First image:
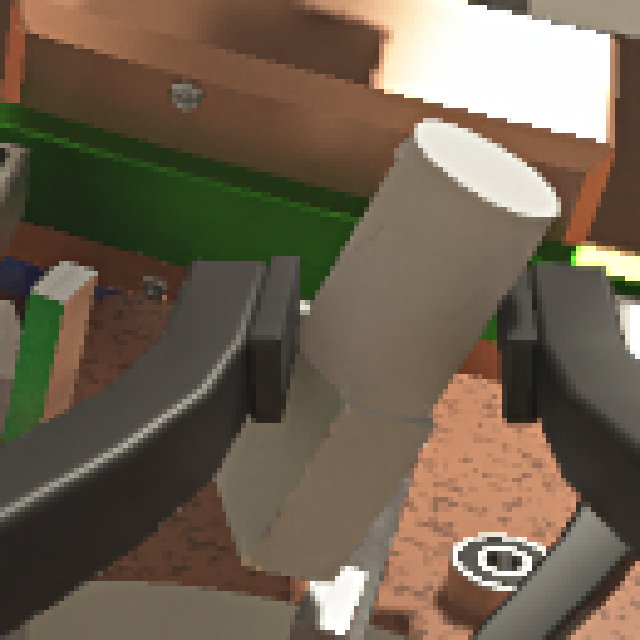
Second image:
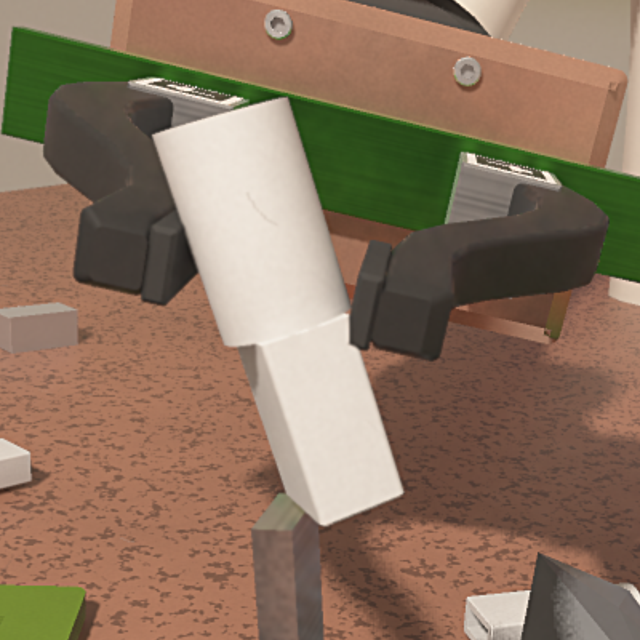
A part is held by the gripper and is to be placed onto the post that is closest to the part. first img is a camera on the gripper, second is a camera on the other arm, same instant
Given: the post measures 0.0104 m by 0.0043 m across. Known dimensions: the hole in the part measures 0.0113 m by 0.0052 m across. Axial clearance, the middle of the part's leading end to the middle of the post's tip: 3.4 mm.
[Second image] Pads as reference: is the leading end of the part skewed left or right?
Right
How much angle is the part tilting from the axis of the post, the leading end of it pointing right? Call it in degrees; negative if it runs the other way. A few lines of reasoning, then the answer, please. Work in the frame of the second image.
Leading end at [343, 495]
30 mm back along its center line: [251, 212]
If it were straight, that would be at [330, 201]
The difference has a component of 79.7 px left
At about 10.55 px/mm, that's 79.7 / 10.55 = 7.6 mm
Its rear end leans asin(7.6 / 30) = 15° that way, so its leading end points right
Final answer: 15
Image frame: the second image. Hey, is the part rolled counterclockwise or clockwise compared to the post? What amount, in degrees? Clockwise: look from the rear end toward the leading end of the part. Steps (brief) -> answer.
Across its leading end, its midline runs from [303, 511] to [383, 479]
Matched to the post, that would run from [303, 504] to [384, 486]
So it's rolled about 30° counterclockwise
Final answer: Counterclockwise, 30 degrees
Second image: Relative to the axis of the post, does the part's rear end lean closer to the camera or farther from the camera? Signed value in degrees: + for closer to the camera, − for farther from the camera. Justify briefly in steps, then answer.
If it were straight, the part would be seen about 69° from end-on
It's seen about 73° from end-on
Its rear end leans 73 - 69 = 4° farther from the camera, so its leading end points closer to the camera
Final answer: -4
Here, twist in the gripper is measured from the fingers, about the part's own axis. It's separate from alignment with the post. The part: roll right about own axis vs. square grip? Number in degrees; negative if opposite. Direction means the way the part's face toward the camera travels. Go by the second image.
21
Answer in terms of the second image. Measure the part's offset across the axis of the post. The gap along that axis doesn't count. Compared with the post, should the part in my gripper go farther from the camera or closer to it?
It should go farther from the camera.
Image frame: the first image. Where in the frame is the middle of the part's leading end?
[267, 521]
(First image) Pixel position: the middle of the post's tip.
[332, 595]
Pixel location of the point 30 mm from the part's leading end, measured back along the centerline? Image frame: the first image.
[432, 259]
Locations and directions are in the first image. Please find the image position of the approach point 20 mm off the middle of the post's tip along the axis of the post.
[384, 405]
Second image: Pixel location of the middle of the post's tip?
[285, 511]
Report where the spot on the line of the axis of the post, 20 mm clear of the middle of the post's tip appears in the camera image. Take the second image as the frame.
[274, 329]
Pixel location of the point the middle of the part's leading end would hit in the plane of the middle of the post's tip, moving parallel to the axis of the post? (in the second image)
[345, 525]
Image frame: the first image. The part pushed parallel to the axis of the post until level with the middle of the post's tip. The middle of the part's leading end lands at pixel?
[259, 551]
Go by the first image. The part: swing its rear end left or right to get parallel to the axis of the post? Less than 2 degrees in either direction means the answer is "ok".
Left
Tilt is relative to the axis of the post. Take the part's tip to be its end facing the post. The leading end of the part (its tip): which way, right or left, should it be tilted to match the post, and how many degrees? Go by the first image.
Right, 15°
